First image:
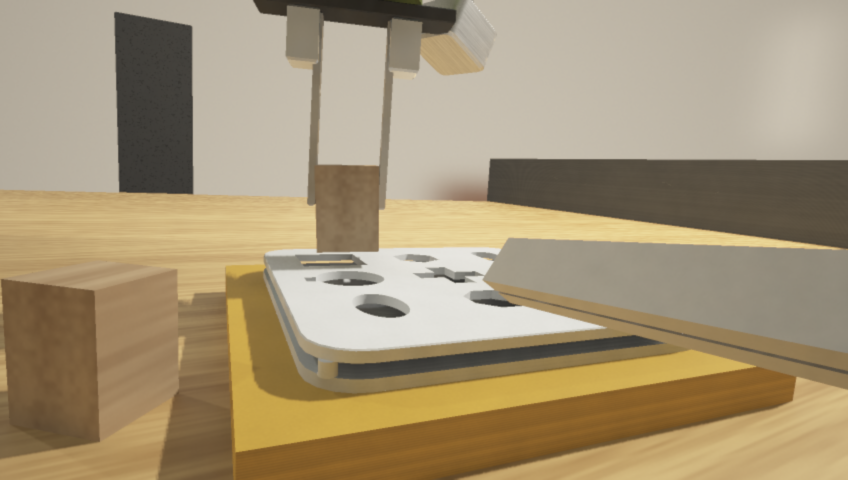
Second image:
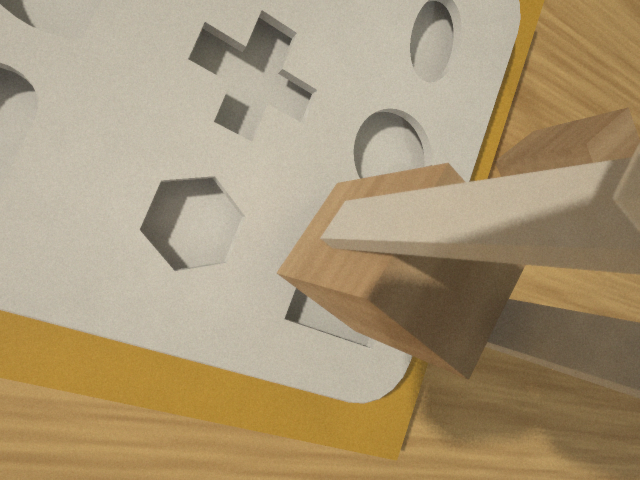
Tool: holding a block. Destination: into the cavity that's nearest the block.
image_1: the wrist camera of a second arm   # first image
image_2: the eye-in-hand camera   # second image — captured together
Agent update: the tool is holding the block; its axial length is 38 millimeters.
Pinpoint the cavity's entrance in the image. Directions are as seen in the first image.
(330, 259)
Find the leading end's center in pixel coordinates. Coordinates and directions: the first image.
(348, 246)
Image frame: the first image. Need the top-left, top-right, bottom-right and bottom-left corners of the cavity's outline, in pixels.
(294, 254), (352, 253), (367, 264), (304, 266)
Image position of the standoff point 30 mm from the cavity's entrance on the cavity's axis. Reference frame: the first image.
(332, 197)
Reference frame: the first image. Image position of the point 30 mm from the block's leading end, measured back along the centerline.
(347, 183)
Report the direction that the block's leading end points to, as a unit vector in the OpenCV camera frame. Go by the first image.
[-0.01, 0.99, 0.16]
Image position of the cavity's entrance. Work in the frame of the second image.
(348, 284)
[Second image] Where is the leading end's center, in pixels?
(346, 258)
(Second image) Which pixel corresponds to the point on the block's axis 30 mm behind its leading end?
(426, 269)
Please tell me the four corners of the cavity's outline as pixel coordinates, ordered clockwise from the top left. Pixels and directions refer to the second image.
(322, 216), (405, 254), (372, 349), (284, 319)
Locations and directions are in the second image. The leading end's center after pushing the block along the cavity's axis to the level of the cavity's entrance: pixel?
(333, 256)
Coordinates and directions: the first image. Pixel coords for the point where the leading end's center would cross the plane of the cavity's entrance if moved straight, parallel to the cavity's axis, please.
(347, 261)
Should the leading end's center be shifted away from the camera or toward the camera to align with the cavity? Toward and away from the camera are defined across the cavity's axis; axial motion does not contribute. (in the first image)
Away
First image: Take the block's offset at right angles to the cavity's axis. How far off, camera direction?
4 mm too close to the camera.
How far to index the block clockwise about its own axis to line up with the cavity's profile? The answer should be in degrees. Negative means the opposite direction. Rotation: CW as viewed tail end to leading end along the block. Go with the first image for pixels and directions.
-14
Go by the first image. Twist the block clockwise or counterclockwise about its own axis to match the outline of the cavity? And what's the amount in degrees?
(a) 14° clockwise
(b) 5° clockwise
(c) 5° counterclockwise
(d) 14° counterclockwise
d
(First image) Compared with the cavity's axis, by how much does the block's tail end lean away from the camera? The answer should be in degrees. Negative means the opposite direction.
-1
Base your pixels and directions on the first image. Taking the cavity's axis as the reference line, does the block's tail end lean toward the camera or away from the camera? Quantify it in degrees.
Toward, 1°
